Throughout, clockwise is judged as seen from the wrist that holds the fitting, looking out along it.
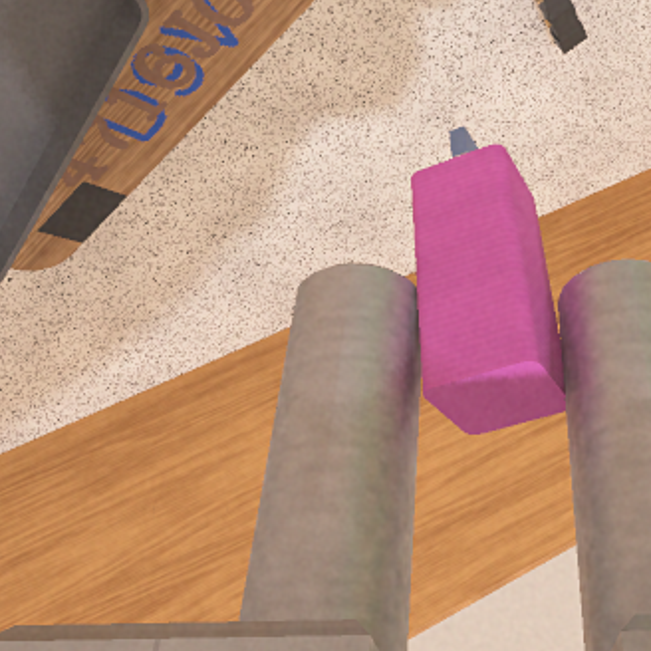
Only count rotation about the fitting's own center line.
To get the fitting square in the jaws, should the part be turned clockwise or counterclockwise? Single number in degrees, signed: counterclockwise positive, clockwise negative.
-22

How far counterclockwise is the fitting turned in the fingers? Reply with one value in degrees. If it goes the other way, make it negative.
22
